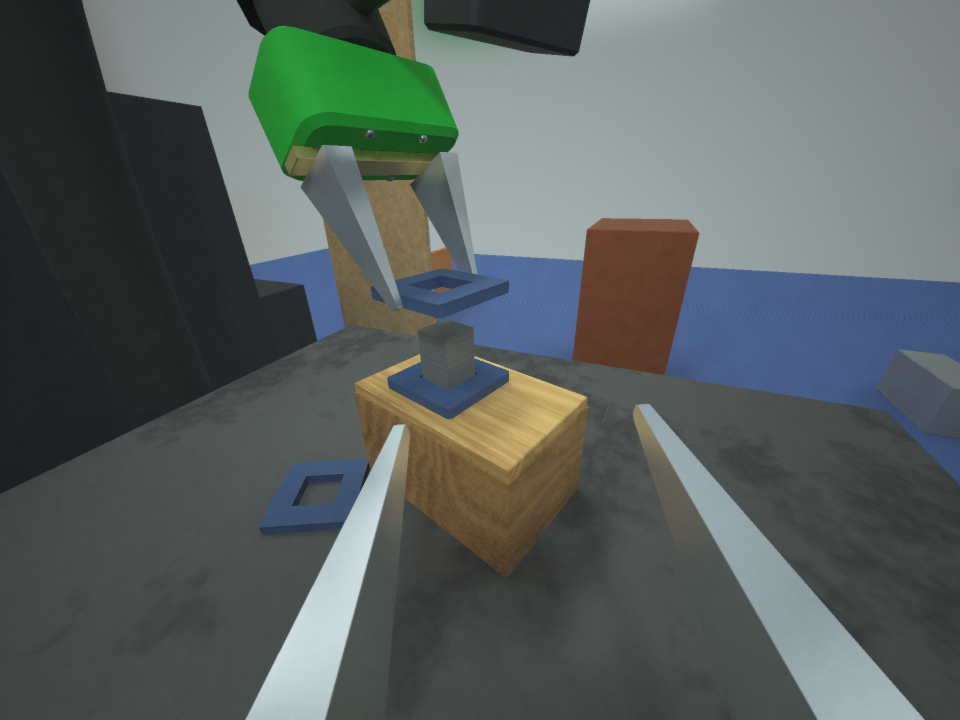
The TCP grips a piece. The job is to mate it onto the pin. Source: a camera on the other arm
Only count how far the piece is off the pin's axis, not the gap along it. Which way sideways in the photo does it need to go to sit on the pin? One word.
right

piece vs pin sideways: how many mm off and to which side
1.2 mm, left
